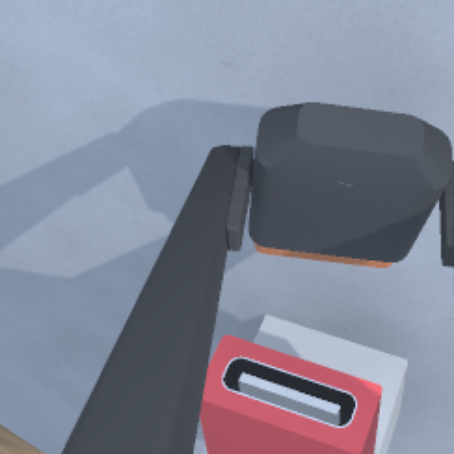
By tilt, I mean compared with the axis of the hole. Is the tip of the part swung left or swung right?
It's swung left.

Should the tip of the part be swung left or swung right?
It should be swung right.

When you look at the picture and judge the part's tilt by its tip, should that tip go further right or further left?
The tip should go further right.

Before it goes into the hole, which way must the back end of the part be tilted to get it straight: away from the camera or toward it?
The back end must be tilted 15° away from the camera.

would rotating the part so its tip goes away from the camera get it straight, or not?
no

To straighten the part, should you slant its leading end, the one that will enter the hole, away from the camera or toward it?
toward

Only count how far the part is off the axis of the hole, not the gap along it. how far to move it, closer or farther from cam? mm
closer, 14.4 mm

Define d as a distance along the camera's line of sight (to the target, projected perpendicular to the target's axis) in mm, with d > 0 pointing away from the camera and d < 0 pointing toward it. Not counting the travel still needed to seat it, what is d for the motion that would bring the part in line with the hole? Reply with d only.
-14.4

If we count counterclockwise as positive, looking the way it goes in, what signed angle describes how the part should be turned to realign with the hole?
-16°

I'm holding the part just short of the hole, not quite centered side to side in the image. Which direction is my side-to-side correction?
Leftward.

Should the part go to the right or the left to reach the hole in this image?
The left

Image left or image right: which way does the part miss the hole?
Image right
